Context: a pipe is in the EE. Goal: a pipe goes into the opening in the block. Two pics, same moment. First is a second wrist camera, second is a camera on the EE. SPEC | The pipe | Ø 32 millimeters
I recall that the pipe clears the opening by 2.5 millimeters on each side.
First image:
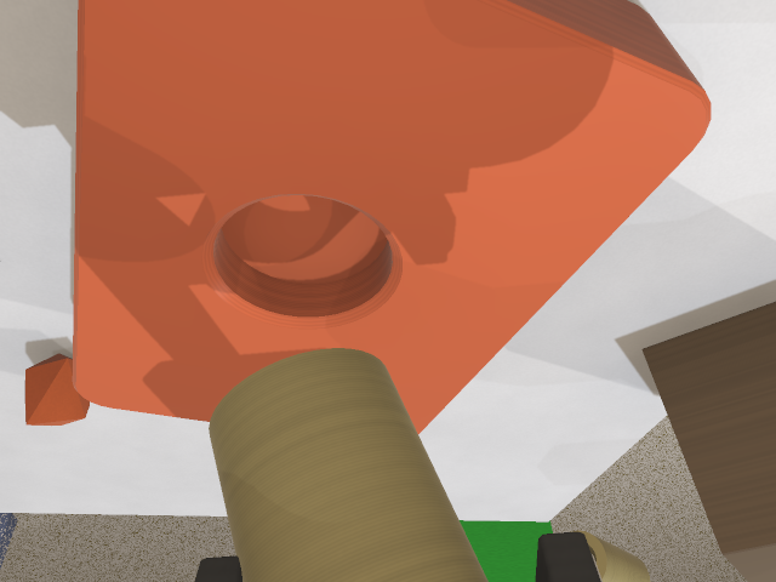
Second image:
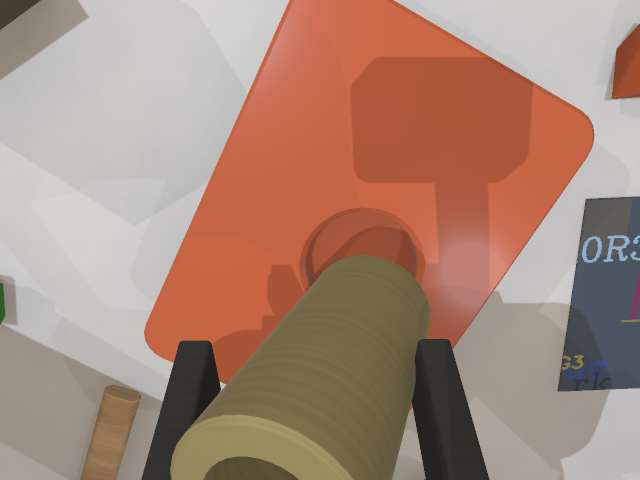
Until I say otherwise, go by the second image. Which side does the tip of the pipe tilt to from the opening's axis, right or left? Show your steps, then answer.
Tip at [368, 312]
50 mm back along its center line: [301, 441]
If it were straight, that would be at [401, 456]
The difference has a component of 94.3 px left
At about 5.93 px/mm, that's 94.3 / 5.93 = 15.9 mm
Its tail end leans asin(15.9 / 50) = 19° that way, so its tip points right
Answer: Right
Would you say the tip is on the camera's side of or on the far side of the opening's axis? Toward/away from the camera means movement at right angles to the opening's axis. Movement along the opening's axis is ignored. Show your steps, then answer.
The second image: tip at [368, 312], opening at [362, 268]
The first image: tip at [303, 408], opening at [304, 270]
Let g be the gap along the axis, d the offset away from the second image's camera, and s the offset to the right in the second image
s ≈ -1.0 mm
In the second image it looks 11.6 mm out along the axis: 0.4 g + 0.92 d + 0.01 s = 11.6
In the first image it looks 23.9 mm out along the axis: 0.74 g - 0.6 d + 0.3 s = 23.9
Solving: g = 31.7 mm, d = -1.2 mm
Answer: Camera's side
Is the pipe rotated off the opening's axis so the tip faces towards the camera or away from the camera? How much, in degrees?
Away, 5°
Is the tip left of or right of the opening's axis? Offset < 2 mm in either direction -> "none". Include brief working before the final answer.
Tip at [368, 312], opening at [362, 268]
Gap along the axis ≈ 31.7 mm
Pushed straight in, it lands at [358, 265]
Its miss has a component of 3.1 px left
Scale that way ≈ 3.08 px/mm
Offset = 3.1 / 3.08 = 1.0 mm
Answer: none
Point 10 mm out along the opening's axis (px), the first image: [301, 308]
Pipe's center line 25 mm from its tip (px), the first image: [352, 548]
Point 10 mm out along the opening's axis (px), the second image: [365, 281]
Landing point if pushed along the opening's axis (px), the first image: [310, 272]
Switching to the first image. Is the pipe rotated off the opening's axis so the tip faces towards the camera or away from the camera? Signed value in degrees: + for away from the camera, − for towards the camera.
4
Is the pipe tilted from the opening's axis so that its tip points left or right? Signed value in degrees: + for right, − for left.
-19
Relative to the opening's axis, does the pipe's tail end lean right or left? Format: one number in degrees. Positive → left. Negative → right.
-19
